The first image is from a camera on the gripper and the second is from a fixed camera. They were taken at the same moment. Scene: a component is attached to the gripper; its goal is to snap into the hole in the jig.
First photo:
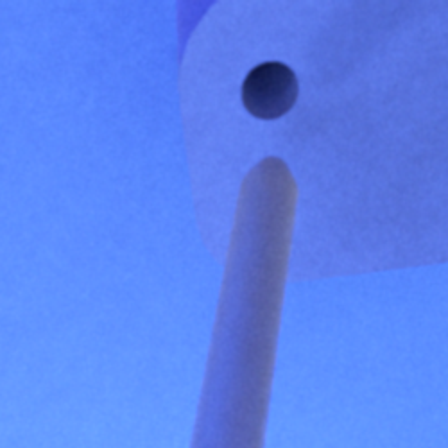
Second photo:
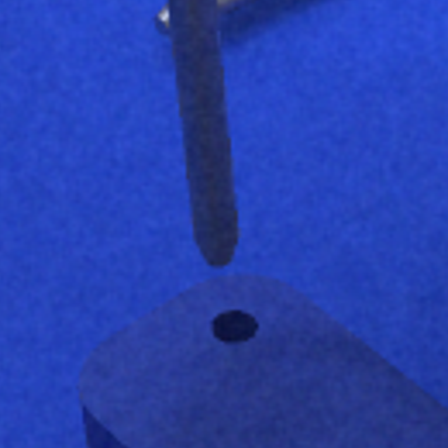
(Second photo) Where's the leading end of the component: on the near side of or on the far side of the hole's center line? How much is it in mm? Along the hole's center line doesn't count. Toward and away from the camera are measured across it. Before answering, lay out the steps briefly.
The second photo: leading end at (218, 259), hole at (234, 326)
The first photo: leading end at (271, 173), hole at (269, 91)
Let g be the gap along the axis, d the offset away from the second photo's camera, and s the offset to the right in the second photo
s ≈ -1.4 mm
In the second photo it looks 8.3 mm out along the axis: 0.72 g + 0.7 d = 8.3
In the first photo it looks 6.8 mm out along the axis: 0.49 g - 0.57 d - 0.66 s = 6.8
Solving: g = 11.7 mm, d = -0.2 mm
Answer: Near side, 0.2 mm
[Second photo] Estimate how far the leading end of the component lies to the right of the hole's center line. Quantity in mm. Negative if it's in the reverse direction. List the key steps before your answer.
Leading end at (218, 259), hole at (234, 326)
Gap along the axis ≈ 11.8 mm
Pushed straight in, it lands at (223, 328)
Its miss has a component of 10.8 px left
Scale that way ≈ 7.82 px/mm
Offset = 10.8 / 7.82 = 1.4 mm
Answer: -1.4
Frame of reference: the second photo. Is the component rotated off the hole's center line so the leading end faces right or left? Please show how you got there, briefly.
Leading end at (218, 259)
30 mm back along its center line: (195, 33)
If it were straight, that would be at (204, 58)
The difference has a component of 7.6 px left
At about 8.85 px/mm, that's 7.6 / 8.85 = 0.9 mm
Its tail end leans asin(0.9 / 30) = 2° that way, so its leading end points right
Answer: Right
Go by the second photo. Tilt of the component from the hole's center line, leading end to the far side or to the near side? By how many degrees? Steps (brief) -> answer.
Leading end at (218, 259)
30 mm back along its center line: (195, 33)
If it were straight, that would be at (204, 58)
The difference has a component of 28.2 px to the far side
At about 5.69 px/mm, that's 28.2 / 5.69 = 5.0 mm
Its tail end leans asin(5.0 / 30) = 10° that way, so its leading end points to the near side
Answer: Near side, 10°
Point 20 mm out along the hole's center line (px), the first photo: (283, 213)
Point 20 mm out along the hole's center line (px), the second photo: (226, 206)
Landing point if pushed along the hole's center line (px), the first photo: (264, 104)
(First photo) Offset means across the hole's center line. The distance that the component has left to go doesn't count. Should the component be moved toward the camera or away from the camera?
toward the camera
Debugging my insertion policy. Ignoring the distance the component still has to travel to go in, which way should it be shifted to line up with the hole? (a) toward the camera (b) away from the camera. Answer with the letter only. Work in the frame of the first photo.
a
